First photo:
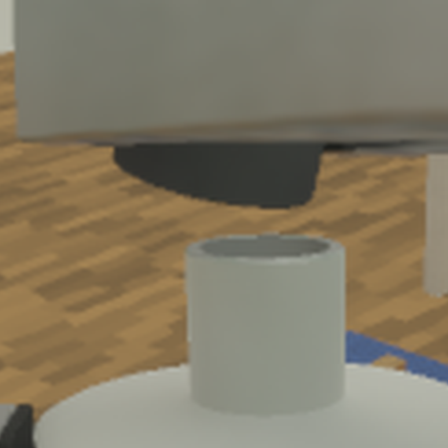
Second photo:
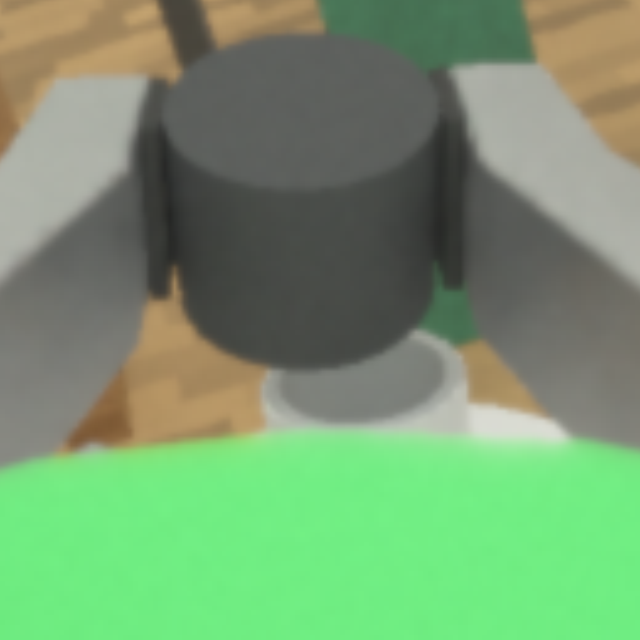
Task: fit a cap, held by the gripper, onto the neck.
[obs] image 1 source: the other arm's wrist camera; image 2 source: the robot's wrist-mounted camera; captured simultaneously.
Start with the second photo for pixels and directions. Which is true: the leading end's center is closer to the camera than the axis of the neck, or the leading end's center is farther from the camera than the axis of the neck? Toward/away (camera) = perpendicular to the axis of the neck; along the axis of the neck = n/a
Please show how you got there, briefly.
The second photo: leading end at (306, 284), neck at (362, 376)
The first photo: leading end at (213, 177), neck at (265, 246)
Let g be the gap along the axis, d the offset away from the second photo's camera, and s the offset to the right in the second photo
s ≈ -4.1 mm
In the second photo it looks 9.5 mm out along the axis: 0.85 g + 0.52 d + 0.01 s = 9.5
In the first photo it looks -6.1 mm across the axis (right is positive): -0.65 d + 0.76 s = -6.1
Solving: g = 8.4 mm, d = 4.6 mm
Answer: farther
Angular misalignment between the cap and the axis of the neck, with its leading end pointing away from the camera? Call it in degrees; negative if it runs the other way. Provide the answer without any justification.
12
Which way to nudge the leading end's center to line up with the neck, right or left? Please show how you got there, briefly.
Leading end at (306, 284), neck at (362, 376)
Gap along the axis ≈ 8.3 mm
Pushed straight on, it lands at (317, 357)
Its miss has a component of 42.2 px left
Scale that way ≈ 10.17 px/mm
Offset = 42.2 / 10.17 = 4.1 mm
Answer: right
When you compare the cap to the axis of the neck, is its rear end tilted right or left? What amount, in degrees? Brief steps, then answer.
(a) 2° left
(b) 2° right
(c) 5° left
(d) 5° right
Leading end at (306, 284)
20 mm back along its center line: (301, 116)
If it were straight, that would be at (279, 96)
The difference has a component of 19.4 px right
At about 10.93 px/mm, that's 19.4 / 10.93 = 1.8 mm
Its rear end leans asin(1.8 / 20) = 5° that way, so its leading end points left
Answer: d
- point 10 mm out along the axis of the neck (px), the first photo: (263, 163)
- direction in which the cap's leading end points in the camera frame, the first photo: [-0.21, 0.88, 0.43]
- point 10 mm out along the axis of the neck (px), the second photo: (350, 286)
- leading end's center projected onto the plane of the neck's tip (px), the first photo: (215, 245)
